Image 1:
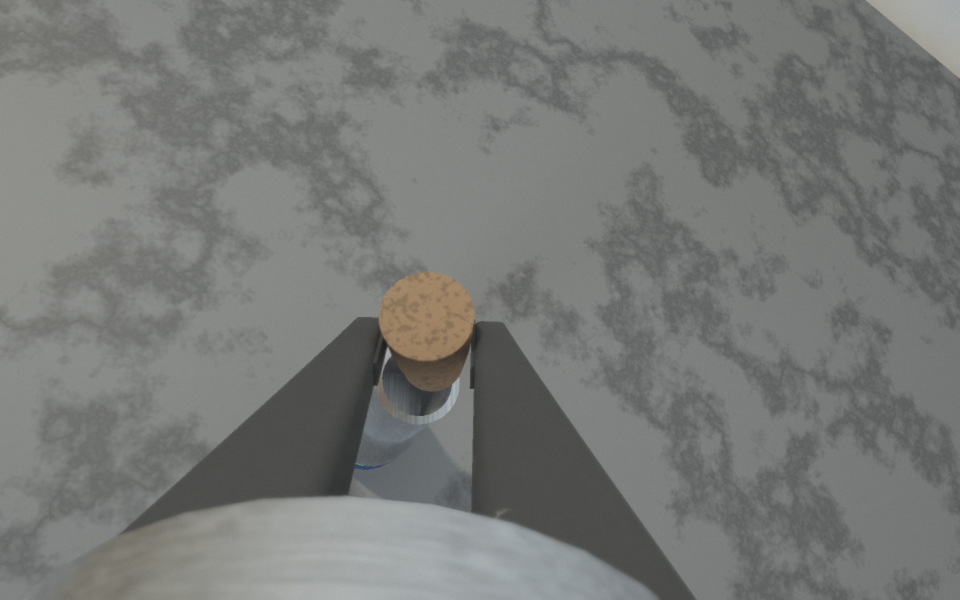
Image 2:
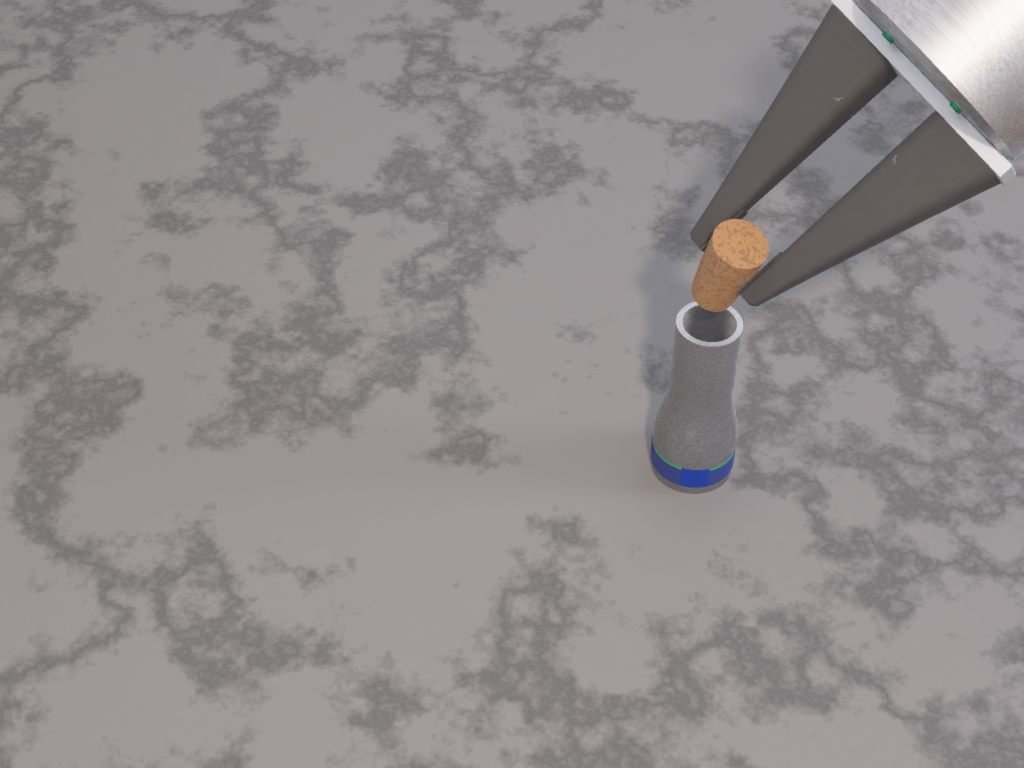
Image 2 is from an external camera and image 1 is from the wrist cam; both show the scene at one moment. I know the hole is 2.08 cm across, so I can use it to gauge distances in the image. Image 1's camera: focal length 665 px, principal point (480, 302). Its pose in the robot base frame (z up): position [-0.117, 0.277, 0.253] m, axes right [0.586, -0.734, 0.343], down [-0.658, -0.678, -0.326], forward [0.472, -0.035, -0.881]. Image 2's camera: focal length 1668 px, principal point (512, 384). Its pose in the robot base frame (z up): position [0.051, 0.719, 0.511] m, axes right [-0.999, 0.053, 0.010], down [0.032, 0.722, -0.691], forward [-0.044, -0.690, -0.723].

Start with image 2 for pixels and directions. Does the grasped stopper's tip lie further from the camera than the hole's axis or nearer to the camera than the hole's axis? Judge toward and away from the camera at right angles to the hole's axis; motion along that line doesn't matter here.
nearer

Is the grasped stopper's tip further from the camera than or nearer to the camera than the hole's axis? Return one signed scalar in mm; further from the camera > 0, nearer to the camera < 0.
-1.2

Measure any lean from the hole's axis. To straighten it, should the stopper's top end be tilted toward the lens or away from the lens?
Away from the lens, 13.4 degrees.

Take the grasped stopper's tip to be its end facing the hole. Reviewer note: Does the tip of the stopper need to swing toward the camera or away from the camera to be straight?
The tip needs to swing 13.4° toward the camera.
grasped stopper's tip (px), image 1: (432, 361)
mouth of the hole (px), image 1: (417, 380)
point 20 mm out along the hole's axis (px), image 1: (437, 363)
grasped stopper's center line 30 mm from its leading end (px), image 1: (427, 321)
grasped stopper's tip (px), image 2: (712, 292)
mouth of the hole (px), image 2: (709, 322)
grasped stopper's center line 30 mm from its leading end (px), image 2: (737, 249)
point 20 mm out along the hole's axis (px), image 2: (714, 284)
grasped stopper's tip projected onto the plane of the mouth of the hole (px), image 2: (708, 325)
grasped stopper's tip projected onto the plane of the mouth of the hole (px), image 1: (416, 375)
